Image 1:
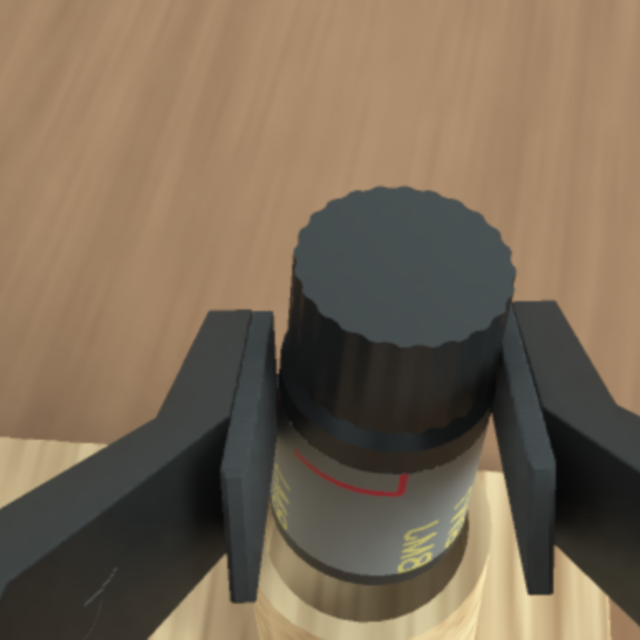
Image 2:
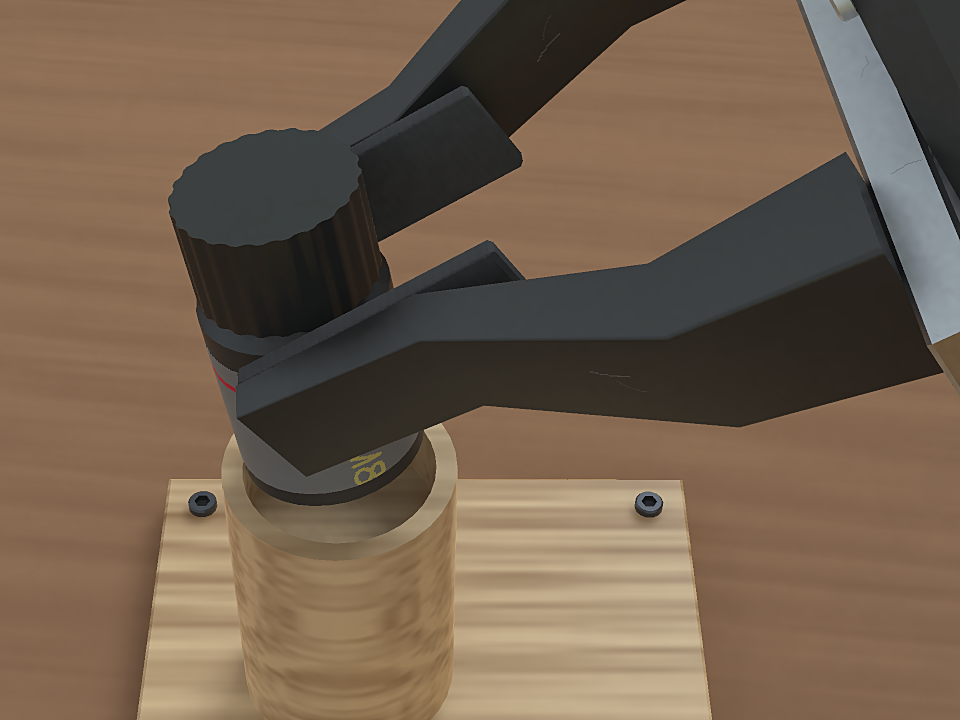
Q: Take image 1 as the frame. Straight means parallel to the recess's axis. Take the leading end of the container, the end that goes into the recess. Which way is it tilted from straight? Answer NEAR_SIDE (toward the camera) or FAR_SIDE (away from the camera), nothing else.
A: NEAR_SIDE
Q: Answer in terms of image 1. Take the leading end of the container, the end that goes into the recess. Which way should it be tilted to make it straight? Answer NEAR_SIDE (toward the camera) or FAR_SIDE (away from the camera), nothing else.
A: FAR_SIDE
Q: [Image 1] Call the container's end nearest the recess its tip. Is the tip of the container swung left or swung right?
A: It's swung left.
